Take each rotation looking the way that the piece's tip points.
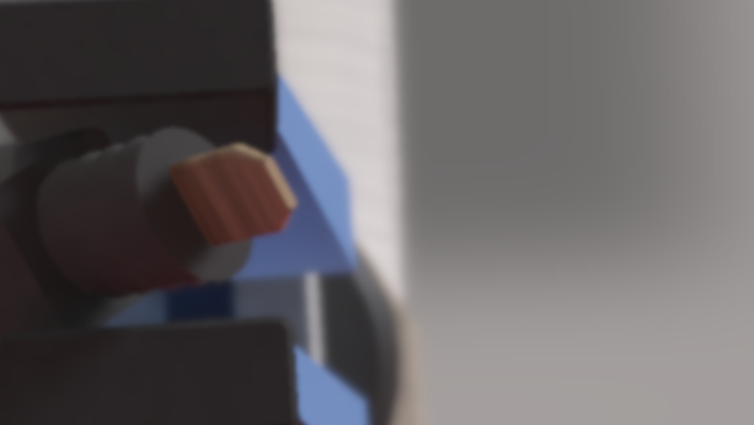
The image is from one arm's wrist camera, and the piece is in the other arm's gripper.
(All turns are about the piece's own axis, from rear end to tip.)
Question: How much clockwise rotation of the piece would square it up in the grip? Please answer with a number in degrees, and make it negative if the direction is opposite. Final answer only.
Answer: -31

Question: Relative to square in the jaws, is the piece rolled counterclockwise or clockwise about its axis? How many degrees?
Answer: 31 deg clockwise
